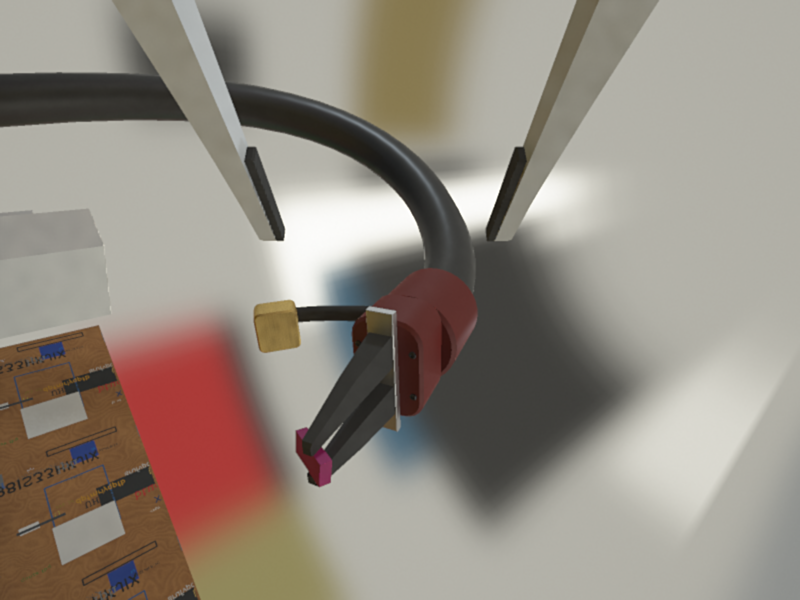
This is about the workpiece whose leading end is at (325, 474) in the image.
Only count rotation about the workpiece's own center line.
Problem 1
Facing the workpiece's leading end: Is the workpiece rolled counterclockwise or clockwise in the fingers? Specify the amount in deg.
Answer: Clockwise, 9°

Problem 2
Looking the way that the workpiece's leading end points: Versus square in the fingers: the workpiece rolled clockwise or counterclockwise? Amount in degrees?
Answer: Counterclockwise, 9°

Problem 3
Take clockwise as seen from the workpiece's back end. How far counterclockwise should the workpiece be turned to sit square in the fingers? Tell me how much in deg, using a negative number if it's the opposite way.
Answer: -9

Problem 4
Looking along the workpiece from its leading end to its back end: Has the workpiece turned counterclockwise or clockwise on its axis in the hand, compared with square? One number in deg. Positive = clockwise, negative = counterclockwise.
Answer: 9
